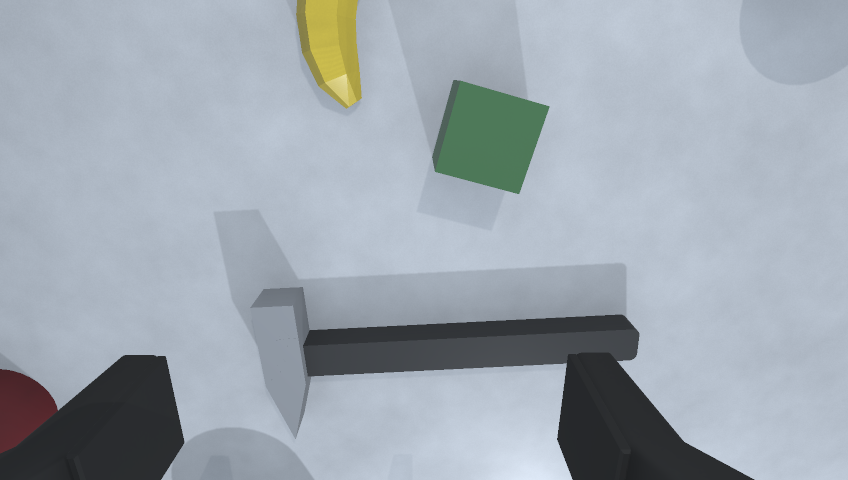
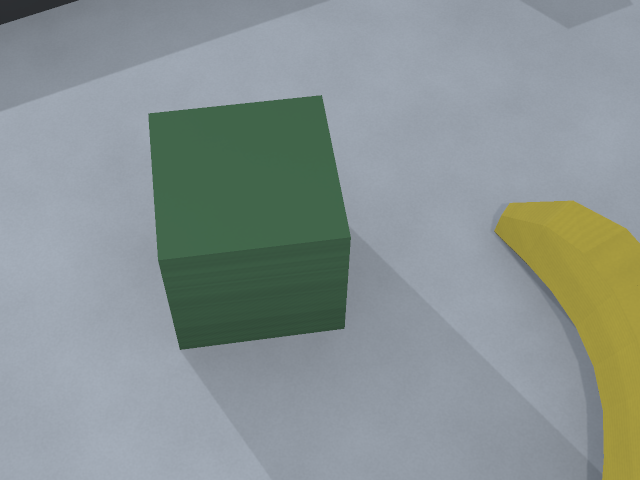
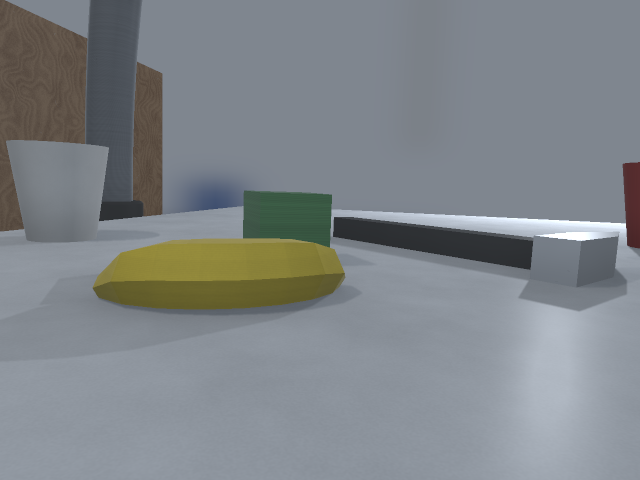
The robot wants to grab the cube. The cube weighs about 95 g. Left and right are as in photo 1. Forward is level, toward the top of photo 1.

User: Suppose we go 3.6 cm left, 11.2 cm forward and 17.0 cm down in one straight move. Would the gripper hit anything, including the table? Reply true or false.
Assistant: false
